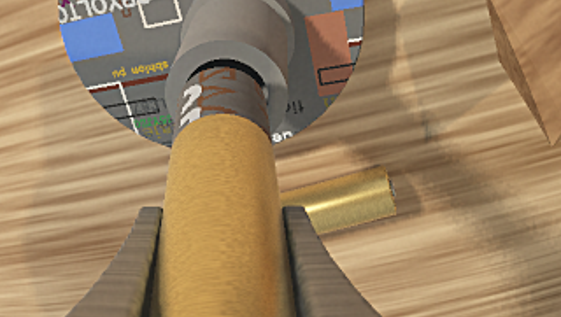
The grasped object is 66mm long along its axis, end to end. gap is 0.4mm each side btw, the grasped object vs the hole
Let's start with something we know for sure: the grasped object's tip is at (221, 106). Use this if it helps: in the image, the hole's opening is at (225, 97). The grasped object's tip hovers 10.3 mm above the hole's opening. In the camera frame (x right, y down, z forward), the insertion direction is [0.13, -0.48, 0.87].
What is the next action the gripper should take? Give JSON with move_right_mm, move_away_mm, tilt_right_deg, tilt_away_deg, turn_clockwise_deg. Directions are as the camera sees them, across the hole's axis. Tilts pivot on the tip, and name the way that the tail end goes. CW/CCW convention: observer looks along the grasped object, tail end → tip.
{"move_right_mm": 0.5, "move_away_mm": 3.2, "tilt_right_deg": -6, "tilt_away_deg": 2, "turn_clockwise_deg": 0}

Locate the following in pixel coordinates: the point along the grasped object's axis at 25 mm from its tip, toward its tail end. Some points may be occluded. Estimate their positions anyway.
(222, 176)

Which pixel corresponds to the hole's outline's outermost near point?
(233, 59)

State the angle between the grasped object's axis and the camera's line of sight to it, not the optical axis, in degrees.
28

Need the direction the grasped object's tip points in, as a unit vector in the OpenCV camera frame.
[0.02, -0.48, 0.88]

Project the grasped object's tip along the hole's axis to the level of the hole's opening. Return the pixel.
(226, 84)

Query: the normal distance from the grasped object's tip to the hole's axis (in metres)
0.0032
